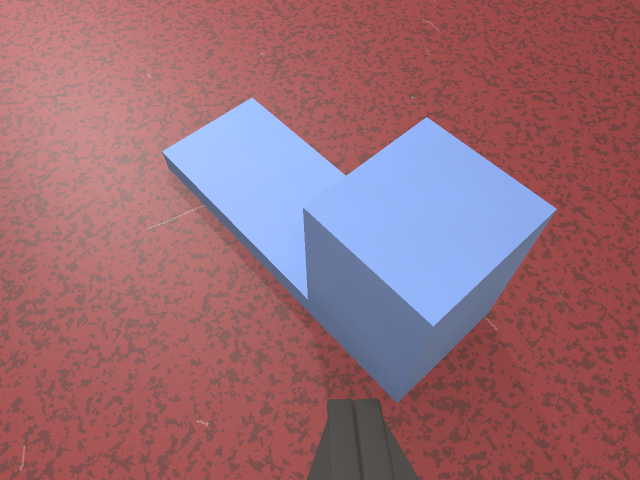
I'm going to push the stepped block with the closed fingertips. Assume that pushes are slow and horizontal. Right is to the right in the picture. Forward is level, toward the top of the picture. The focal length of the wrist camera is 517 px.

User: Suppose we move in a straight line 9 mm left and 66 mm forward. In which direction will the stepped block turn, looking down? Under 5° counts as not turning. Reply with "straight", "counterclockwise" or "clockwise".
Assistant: clockwise

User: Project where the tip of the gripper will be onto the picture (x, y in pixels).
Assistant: (321, 227)

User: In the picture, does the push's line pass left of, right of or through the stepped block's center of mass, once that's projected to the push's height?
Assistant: Left of it
